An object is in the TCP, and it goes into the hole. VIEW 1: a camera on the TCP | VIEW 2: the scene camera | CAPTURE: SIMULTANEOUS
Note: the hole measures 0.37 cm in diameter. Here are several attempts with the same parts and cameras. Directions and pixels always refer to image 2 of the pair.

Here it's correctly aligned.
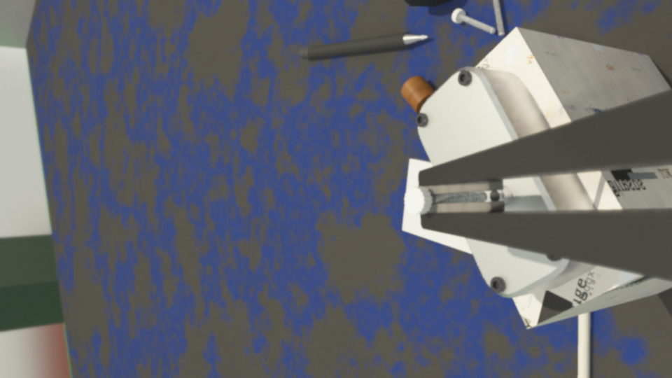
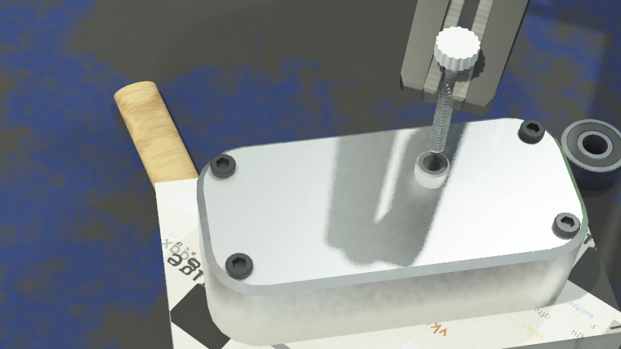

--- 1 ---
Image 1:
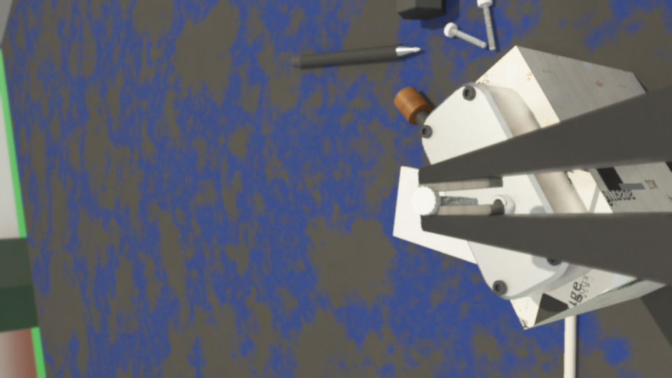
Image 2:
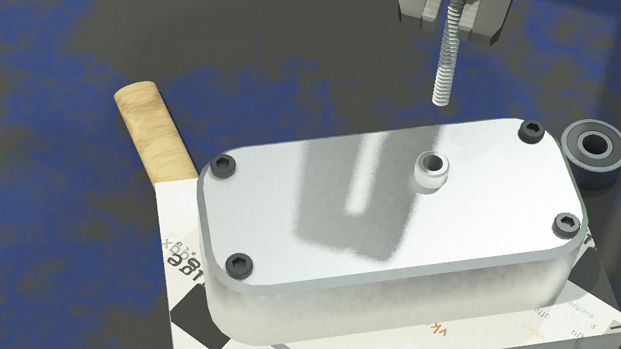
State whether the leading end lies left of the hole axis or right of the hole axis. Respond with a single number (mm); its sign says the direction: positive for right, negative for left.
-0.9
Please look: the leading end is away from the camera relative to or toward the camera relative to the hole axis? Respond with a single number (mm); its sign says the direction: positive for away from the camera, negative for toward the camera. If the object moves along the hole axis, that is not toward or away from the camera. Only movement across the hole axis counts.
2.3
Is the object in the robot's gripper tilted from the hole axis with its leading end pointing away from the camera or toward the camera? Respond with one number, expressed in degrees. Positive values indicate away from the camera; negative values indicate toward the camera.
-11
